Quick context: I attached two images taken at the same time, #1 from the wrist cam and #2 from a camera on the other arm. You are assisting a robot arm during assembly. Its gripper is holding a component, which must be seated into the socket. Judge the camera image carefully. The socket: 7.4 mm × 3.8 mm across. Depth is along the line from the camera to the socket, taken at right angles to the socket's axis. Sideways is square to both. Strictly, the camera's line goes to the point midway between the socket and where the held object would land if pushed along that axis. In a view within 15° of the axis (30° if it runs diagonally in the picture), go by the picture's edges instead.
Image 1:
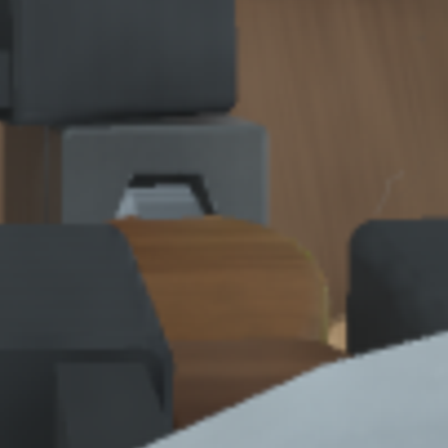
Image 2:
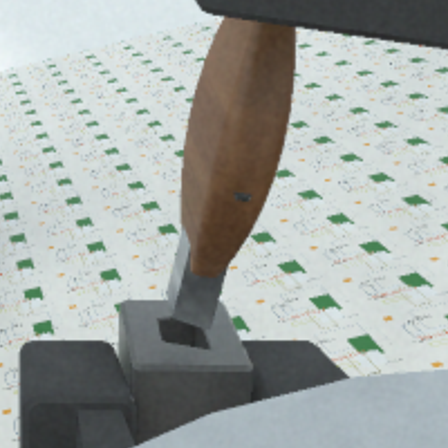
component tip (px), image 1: (157, 209)
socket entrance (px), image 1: (167, 203)
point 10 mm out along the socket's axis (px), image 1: (209, 226)
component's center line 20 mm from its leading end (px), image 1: (207, 316)
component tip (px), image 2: (186, 309)
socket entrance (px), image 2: (182, 330)
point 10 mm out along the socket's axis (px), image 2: (188, 224)
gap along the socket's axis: 2.6 mm
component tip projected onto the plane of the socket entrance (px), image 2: (184, 336)
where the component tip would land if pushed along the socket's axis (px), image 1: (147, 204)

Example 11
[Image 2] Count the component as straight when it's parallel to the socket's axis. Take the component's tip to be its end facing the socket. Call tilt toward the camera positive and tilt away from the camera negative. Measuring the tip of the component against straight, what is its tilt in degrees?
-4.9°

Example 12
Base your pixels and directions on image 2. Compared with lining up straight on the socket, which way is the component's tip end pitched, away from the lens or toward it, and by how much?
Away from the lens, 4.9°

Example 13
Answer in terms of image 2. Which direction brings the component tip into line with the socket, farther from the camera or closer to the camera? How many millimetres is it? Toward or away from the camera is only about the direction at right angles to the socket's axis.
1.3 mm farther

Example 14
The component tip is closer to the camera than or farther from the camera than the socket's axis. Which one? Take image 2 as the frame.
closer

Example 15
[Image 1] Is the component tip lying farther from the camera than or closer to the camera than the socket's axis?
closer

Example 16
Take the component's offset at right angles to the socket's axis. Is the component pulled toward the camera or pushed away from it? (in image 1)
pulled
